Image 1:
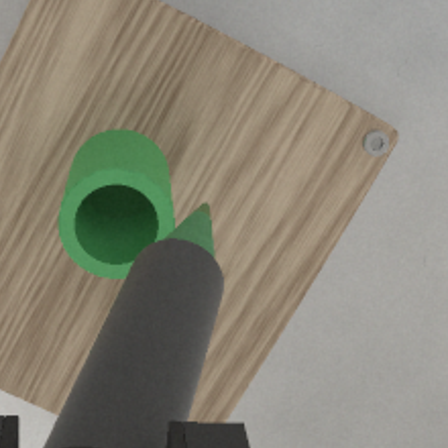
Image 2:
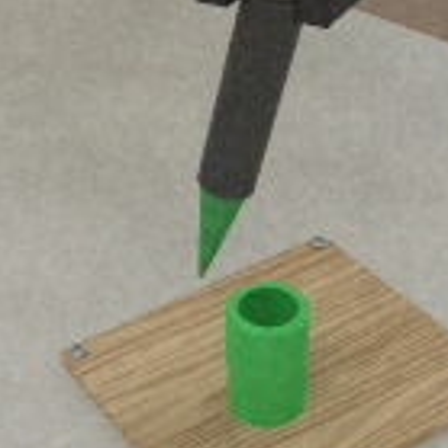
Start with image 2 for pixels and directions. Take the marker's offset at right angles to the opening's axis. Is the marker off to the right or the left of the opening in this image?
The left

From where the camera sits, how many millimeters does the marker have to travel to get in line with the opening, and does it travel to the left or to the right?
19.2 mm, to the right

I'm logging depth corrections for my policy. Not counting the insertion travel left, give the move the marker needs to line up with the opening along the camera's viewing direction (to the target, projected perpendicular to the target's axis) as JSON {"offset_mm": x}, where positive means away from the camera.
{"offset_mm": -1.9}

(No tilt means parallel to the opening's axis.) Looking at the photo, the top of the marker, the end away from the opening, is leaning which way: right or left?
right
